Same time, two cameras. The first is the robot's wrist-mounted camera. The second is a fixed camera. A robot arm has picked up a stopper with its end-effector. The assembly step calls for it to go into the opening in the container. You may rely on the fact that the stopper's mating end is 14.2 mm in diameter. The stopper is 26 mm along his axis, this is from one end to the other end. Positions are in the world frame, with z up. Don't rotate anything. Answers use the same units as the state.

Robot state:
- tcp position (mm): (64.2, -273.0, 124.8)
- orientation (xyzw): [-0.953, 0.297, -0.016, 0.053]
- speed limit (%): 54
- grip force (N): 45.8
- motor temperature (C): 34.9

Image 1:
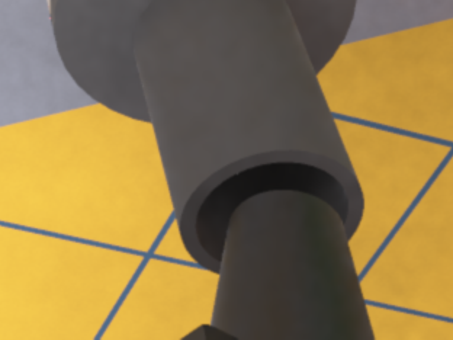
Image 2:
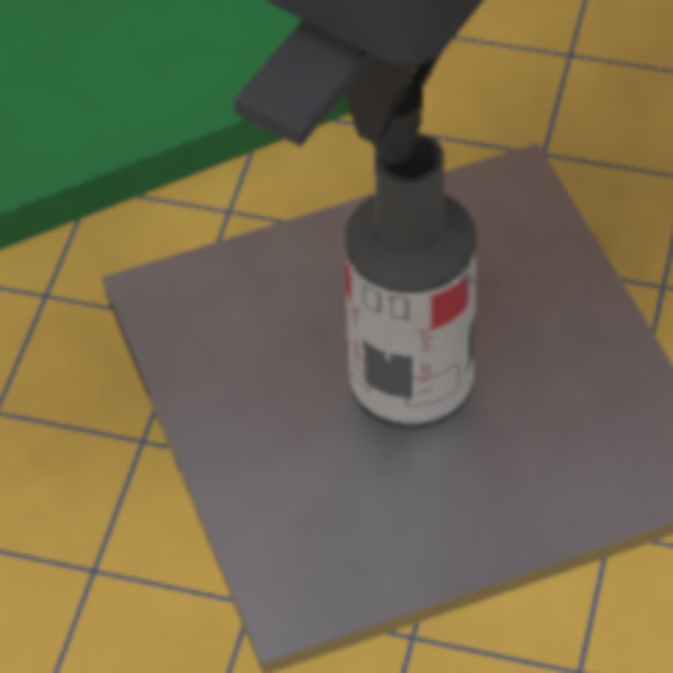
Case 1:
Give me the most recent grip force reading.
45.8 N
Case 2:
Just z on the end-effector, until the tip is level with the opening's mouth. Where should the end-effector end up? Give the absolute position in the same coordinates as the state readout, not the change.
(64.2, -273.0, 119.4)
